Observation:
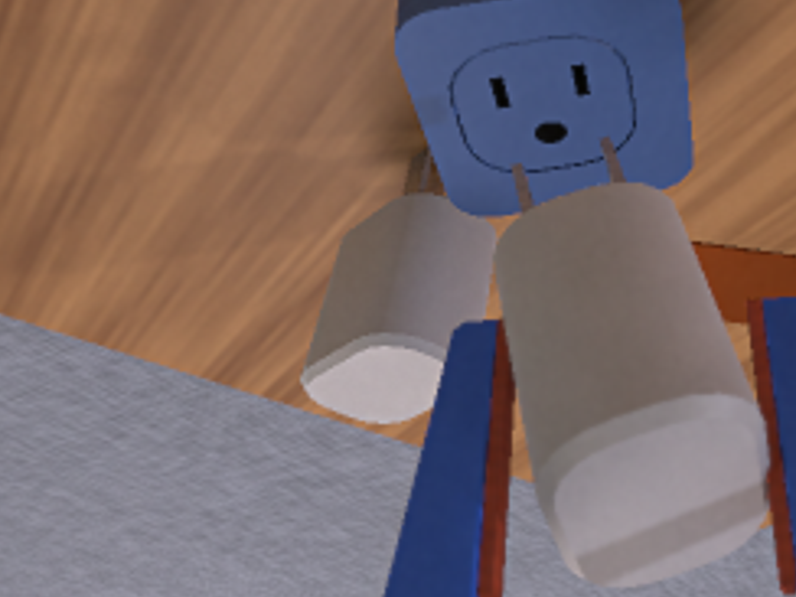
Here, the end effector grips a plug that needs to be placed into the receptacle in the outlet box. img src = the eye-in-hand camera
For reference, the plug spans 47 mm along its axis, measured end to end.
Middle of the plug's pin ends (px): [571, 188]
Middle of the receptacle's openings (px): [545, 108]
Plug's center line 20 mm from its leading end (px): [604, 300]
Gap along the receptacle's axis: 18 mm
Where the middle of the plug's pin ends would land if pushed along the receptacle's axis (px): [562, 99]
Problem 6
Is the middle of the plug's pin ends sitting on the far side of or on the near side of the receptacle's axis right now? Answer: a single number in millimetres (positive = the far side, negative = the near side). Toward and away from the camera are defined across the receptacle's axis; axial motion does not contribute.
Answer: -2
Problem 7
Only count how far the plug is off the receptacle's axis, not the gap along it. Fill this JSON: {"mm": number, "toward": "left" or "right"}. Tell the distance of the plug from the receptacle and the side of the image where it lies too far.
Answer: {"mm": 3, "toward": "right"}
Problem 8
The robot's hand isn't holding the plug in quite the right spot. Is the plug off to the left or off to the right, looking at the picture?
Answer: It's off to the right.
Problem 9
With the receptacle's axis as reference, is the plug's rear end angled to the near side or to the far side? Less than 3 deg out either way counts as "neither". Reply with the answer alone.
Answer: Near side
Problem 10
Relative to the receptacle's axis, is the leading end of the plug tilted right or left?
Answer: Left
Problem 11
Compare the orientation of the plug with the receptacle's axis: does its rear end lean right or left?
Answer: Right
